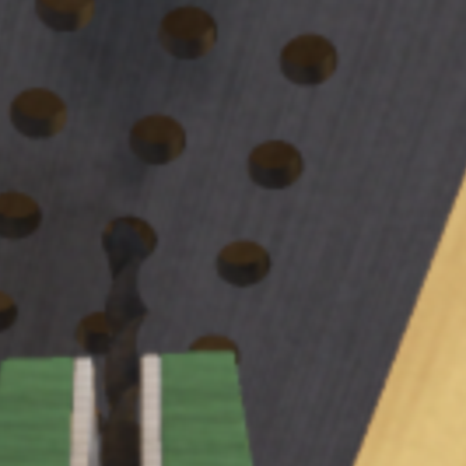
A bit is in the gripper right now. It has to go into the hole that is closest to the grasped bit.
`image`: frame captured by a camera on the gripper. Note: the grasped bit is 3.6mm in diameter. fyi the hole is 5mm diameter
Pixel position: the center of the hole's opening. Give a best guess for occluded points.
[129, 239]

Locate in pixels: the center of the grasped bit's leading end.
[128, 235]

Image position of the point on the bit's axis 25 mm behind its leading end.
[125, 411]

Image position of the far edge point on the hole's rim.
[128, 263]

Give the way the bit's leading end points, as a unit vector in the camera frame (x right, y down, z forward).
[-0.02, -0.58, 0.81]

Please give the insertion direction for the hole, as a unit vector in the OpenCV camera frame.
[-0.02, -0.58, 0.81]

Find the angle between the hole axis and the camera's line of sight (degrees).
32.3°

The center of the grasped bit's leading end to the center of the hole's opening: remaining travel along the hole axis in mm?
5 mm

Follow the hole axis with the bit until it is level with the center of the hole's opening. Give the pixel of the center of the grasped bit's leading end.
[129, 207]

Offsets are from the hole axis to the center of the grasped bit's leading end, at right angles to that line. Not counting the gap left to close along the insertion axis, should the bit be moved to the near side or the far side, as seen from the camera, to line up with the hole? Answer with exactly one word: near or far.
far

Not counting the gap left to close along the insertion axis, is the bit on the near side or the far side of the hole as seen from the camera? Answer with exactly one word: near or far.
near

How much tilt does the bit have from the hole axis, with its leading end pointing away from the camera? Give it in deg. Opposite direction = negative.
0.0
